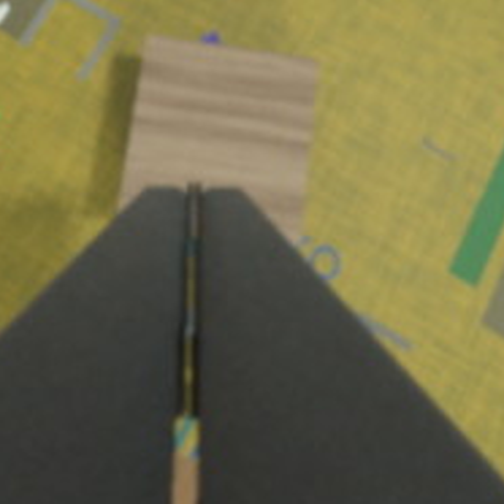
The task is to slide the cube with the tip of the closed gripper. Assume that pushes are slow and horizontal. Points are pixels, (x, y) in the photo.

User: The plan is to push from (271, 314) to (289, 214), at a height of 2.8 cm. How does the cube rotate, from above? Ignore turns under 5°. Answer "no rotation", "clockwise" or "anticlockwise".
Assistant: anticlockwise
